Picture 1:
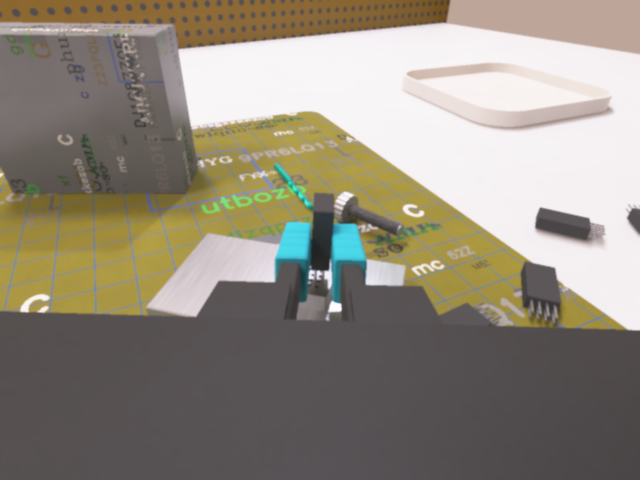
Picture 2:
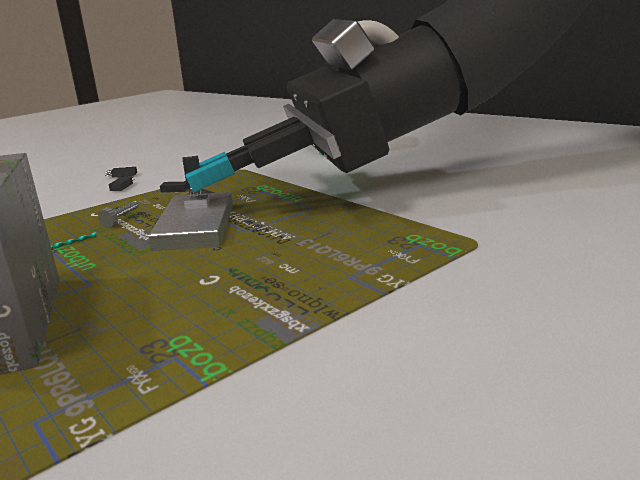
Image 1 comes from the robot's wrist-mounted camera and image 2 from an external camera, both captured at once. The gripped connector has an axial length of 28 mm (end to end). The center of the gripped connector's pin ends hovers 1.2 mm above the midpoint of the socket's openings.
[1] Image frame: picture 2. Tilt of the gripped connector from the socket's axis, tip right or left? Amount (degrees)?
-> 0°
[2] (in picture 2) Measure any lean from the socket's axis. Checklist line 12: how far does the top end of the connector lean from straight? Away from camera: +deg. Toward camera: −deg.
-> 2°
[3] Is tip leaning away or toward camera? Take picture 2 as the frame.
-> toward
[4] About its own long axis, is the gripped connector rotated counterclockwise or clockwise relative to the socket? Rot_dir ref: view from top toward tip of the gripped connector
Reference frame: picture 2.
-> Counterclockwise
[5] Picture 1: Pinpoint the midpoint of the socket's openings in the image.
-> (315, 278)
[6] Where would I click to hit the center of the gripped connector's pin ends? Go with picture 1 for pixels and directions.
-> (319, 275)
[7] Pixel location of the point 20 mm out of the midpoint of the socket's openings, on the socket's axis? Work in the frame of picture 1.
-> (316, 228)
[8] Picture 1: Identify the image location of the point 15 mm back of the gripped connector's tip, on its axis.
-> (321, 238)
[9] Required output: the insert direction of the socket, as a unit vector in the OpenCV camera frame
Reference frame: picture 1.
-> [-0.01, 0.82, 0.57]
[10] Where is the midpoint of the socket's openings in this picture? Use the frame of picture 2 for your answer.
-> (196, 197)
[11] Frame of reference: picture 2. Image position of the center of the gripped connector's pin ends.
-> (195, 195)
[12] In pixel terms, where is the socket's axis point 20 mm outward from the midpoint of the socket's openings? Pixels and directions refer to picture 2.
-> (192, 170)
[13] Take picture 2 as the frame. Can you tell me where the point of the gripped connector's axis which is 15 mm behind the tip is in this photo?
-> (192, 175)
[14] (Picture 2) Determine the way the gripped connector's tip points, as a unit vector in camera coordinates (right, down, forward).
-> [0.06, 0.93, 0.36]
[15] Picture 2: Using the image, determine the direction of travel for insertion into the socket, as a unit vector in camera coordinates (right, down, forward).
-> [0.05, 0.92, 0.39]
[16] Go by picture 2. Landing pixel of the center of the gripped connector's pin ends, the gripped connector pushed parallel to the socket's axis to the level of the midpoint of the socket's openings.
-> (196, 197)
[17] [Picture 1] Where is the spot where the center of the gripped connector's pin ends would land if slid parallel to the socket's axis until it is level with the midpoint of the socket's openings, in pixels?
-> (319, 278)
